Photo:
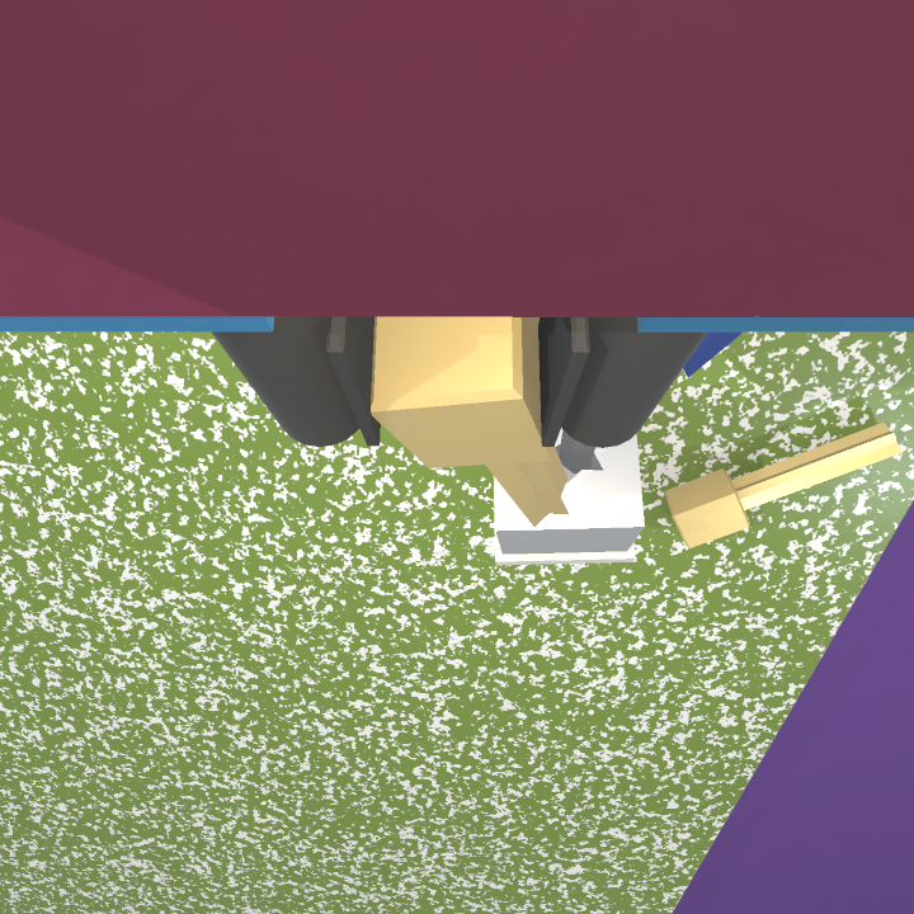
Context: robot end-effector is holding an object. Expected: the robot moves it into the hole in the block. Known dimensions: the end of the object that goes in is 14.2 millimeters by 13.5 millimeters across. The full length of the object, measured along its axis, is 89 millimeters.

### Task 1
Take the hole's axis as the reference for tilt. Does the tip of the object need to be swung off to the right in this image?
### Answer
No.

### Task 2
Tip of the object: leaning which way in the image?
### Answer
Right

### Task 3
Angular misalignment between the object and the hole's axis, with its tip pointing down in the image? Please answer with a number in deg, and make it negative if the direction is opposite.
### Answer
0

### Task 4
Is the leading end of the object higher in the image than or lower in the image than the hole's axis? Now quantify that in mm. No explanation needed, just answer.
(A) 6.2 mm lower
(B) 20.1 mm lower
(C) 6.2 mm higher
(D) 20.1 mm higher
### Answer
B

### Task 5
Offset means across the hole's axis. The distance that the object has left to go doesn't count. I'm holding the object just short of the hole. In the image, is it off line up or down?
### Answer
down

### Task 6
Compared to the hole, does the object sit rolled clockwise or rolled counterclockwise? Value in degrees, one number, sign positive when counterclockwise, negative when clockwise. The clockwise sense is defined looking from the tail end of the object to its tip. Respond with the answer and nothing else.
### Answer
-1

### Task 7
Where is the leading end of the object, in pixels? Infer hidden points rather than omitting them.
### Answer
(543, 497)

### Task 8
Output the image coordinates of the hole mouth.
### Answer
(575, 453)

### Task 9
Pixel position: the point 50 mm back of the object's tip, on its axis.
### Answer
(503, 431)

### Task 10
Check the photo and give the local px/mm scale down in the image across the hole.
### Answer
3.3

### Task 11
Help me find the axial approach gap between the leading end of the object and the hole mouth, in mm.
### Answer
29.4 mm

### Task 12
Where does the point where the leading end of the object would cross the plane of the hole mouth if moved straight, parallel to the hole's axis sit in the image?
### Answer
(542, 523)

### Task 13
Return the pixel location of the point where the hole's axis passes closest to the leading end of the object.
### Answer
(581, 417)

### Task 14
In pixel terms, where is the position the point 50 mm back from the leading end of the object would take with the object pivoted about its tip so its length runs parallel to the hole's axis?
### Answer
(545, 427)
